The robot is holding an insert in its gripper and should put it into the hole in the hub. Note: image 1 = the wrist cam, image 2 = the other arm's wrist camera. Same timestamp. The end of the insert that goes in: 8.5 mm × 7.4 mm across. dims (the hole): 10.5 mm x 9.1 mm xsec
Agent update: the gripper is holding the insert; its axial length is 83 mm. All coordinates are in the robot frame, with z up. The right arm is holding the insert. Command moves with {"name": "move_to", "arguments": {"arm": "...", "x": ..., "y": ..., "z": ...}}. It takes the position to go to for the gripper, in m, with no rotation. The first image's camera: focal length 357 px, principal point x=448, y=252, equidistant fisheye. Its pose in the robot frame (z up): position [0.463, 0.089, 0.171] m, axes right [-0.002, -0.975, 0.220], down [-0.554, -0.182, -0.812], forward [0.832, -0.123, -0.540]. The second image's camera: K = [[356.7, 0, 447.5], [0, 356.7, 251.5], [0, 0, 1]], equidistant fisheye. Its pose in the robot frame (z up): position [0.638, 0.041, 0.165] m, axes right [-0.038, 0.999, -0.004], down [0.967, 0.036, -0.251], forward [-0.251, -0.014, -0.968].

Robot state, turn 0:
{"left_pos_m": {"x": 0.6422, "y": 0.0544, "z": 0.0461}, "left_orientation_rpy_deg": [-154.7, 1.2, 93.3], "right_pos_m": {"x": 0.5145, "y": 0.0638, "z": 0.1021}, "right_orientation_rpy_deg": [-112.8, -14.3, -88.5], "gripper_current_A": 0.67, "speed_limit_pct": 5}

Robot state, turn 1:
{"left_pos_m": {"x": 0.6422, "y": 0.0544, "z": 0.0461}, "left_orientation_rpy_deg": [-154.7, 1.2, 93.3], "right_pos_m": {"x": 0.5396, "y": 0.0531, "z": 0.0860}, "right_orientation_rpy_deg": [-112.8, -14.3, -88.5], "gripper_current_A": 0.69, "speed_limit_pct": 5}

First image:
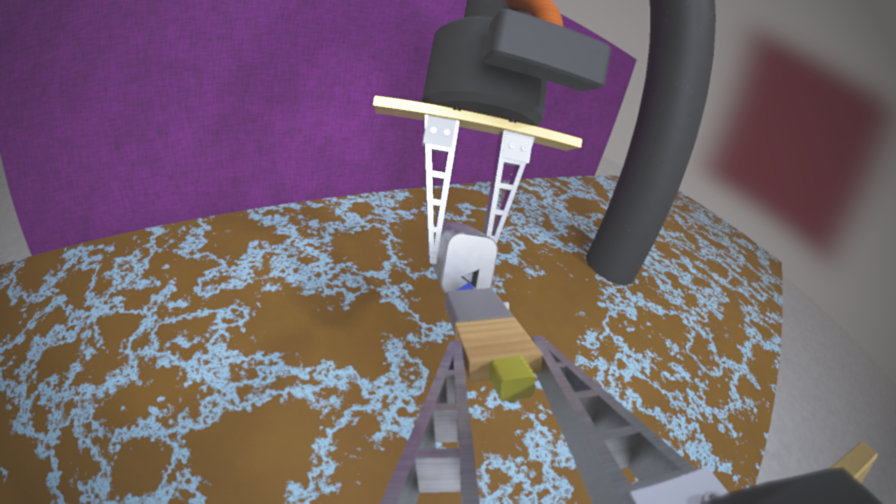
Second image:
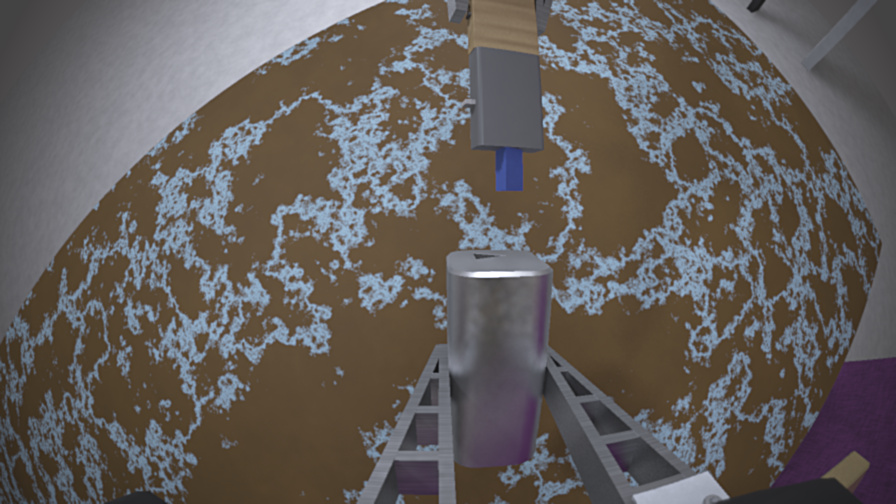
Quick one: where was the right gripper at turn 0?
{"x": 0.5145, "y": 0.0638, "z": 0.1021}
